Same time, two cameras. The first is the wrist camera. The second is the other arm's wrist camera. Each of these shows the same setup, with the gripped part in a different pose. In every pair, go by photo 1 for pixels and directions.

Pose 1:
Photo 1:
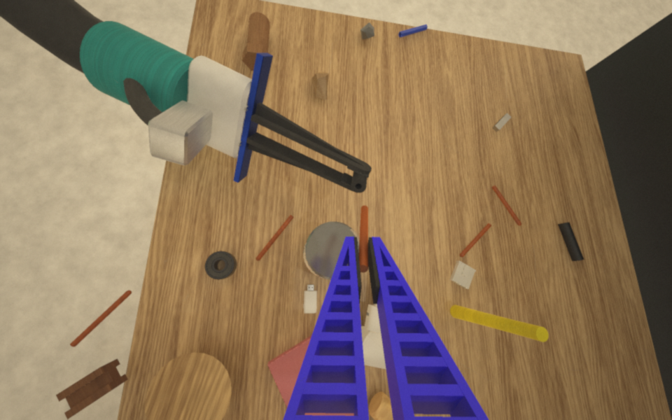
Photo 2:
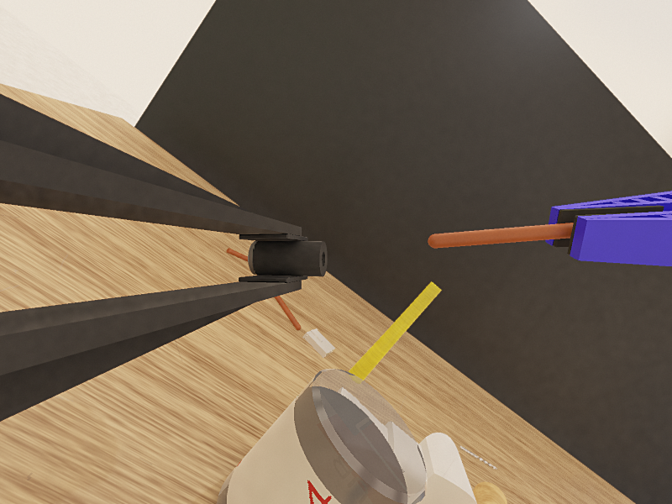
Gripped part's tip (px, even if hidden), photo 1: (364, 207)

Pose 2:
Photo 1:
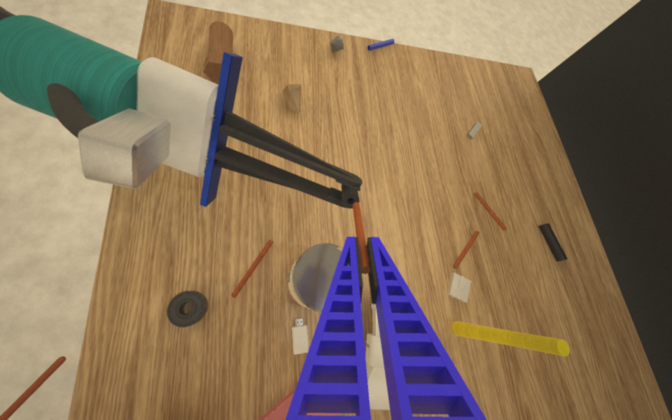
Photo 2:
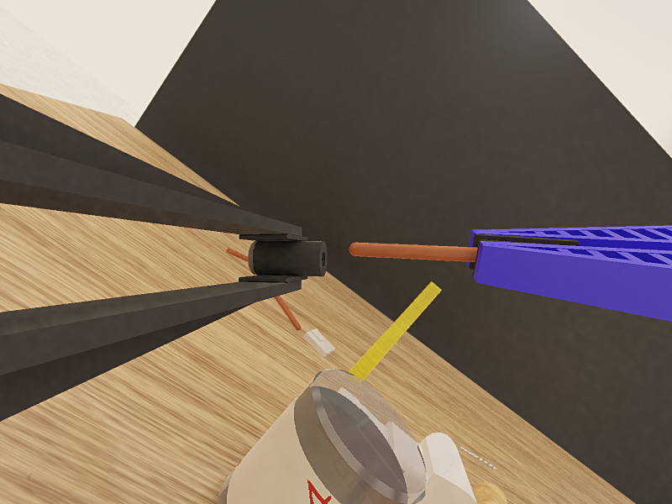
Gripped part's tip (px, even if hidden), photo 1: (356, 204)

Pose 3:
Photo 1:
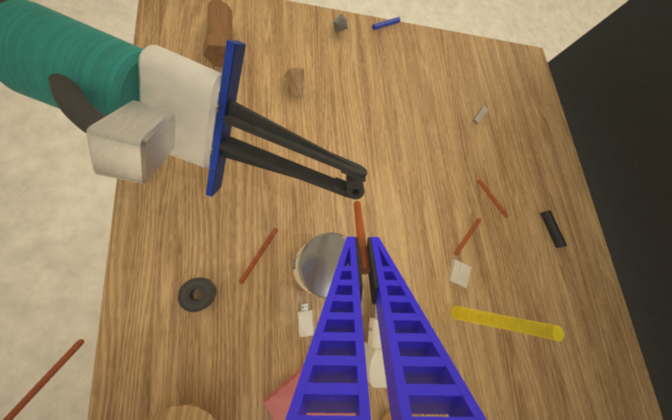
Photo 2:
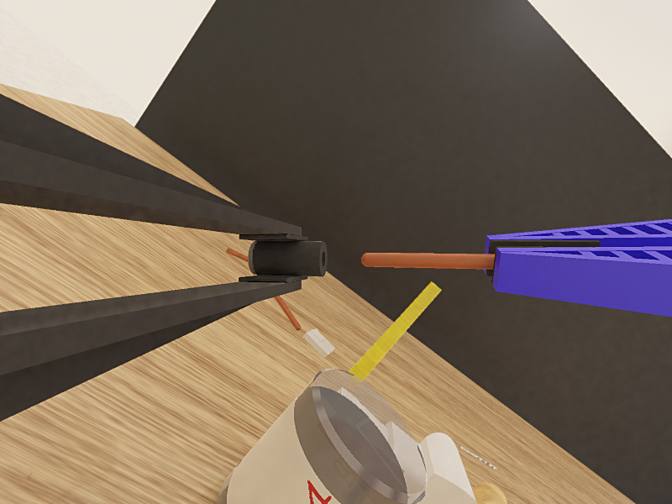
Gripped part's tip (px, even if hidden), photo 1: (356, 202)

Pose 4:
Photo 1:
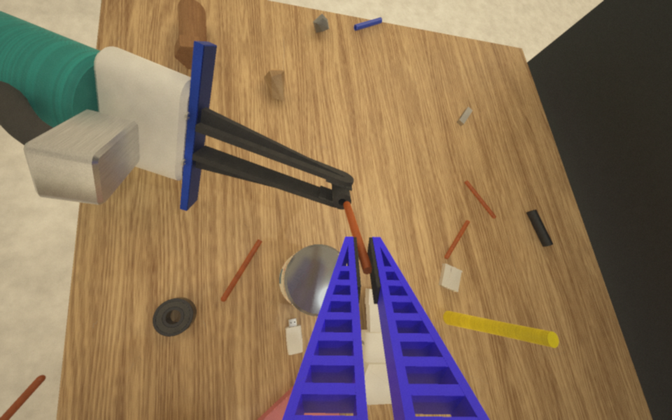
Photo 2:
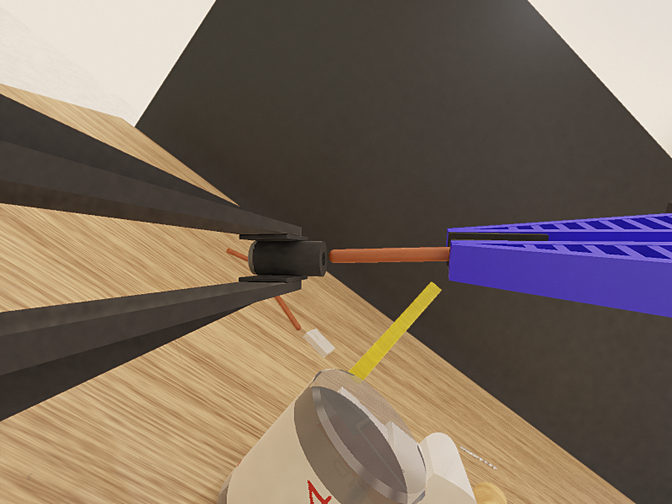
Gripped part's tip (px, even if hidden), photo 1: (346, 203)

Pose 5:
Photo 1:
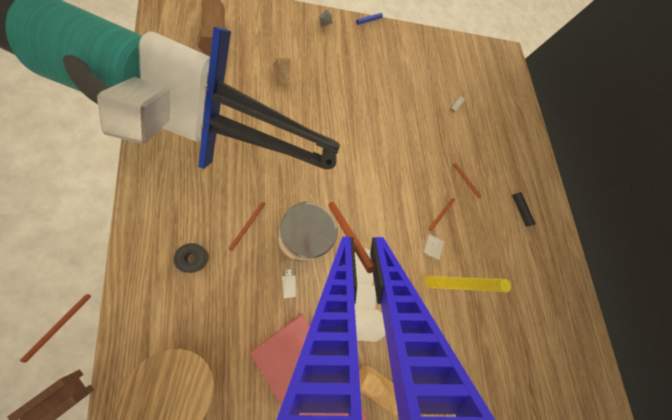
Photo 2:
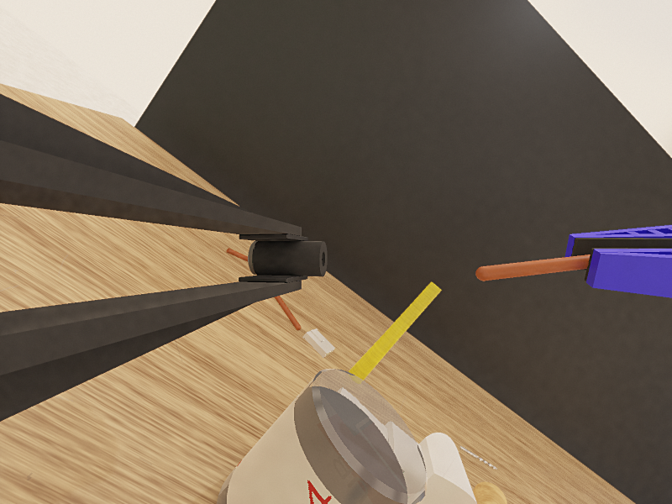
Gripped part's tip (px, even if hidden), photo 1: (330, 203)
